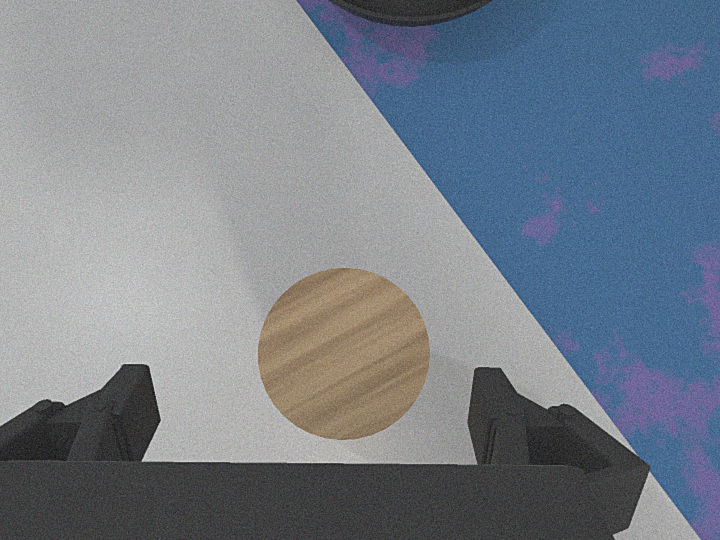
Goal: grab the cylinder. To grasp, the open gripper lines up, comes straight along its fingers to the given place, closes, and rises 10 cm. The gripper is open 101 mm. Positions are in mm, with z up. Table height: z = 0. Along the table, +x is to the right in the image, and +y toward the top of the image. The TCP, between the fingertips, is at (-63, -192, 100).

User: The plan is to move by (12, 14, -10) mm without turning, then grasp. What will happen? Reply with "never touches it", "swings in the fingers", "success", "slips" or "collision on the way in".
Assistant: success

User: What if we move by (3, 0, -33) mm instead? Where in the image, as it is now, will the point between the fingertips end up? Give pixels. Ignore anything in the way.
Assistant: (328, 401)

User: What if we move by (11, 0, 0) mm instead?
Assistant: (346, 394)
